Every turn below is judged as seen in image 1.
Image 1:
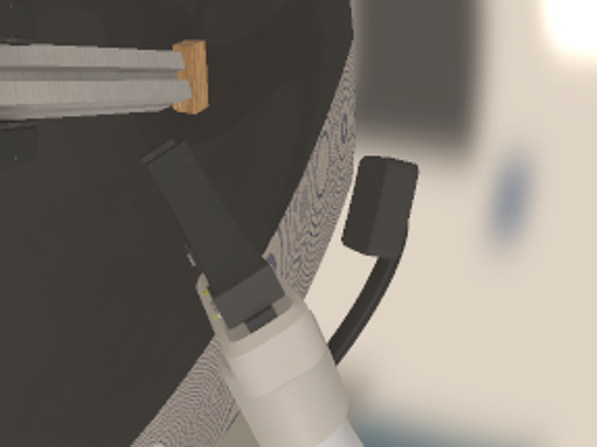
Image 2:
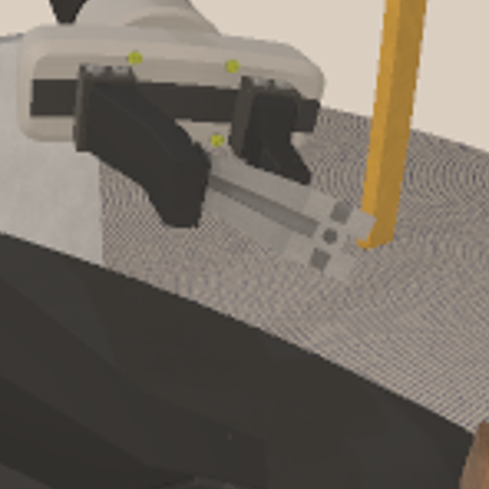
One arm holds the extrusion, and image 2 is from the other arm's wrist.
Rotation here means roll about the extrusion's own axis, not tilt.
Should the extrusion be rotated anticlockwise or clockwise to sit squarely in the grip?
clockwise

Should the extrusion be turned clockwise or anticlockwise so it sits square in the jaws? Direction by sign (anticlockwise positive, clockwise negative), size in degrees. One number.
-17
